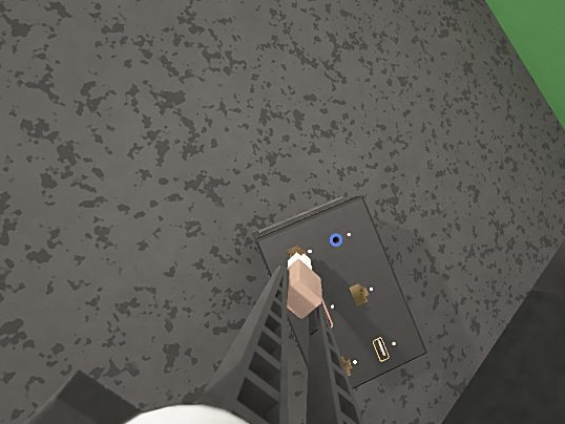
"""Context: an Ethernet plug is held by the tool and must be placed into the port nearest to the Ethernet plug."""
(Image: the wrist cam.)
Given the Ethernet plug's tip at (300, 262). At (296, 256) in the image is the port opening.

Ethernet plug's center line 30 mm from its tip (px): (299, 294)
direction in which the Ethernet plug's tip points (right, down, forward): [-0.03, -0.28, 0.96]
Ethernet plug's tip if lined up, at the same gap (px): (297, 260)
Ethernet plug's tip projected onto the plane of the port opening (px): (298, 258)
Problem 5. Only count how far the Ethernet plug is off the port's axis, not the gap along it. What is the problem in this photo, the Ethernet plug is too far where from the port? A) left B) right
B
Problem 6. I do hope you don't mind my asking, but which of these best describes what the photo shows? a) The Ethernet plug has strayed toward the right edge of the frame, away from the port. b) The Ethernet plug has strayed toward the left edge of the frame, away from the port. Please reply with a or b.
a
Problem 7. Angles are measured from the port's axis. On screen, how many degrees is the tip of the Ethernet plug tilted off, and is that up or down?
19°, up
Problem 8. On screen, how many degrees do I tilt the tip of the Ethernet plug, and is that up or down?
19°, down
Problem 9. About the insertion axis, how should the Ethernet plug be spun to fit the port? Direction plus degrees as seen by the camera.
CW 23°
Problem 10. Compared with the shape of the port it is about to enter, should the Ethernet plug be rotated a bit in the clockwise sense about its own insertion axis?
Yes
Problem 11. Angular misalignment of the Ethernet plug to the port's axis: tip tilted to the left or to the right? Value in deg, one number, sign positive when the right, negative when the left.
3
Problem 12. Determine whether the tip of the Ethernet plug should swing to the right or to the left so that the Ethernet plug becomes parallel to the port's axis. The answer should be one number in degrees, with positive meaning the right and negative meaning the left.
-3
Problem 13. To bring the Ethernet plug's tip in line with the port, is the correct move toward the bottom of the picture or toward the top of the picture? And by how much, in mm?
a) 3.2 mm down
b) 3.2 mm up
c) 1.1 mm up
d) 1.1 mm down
c
